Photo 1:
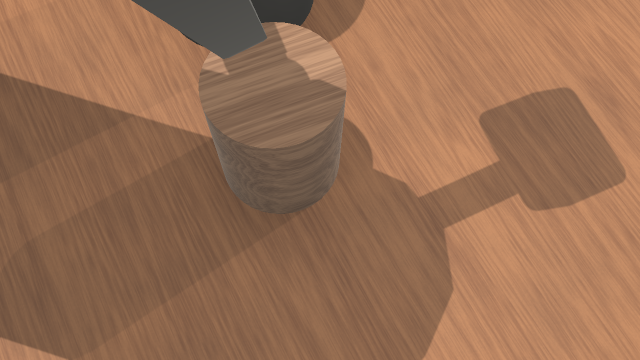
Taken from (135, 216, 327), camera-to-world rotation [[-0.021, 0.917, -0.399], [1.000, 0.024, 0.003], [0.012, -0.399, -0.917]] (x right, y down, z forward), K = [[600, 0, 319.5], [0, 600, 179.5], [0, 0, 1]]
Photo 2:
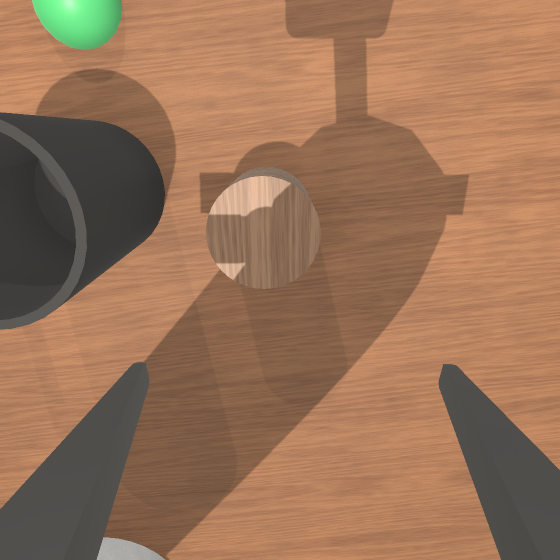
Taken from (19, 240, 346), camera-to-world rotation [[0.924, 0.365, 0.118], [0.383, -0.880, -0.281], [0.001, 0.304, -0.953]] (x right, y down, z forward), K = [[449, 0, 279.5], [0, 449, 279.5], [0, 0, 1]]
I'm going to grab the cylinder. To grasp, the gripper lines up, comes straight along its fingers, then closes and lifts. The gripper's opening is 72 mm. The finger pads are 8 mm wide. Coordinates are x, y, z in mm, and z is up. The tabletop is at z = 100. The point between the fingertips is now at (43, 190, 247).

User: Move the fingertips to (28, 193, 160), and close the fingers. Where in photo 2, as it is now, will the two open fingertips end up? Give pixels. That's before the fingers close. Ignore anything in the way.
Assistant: (171, 251) and (341, 252)

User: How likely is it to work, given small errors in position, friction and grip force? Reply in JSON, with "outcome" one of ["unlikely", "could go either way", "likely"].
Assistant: {"outcome": "could go either way"}
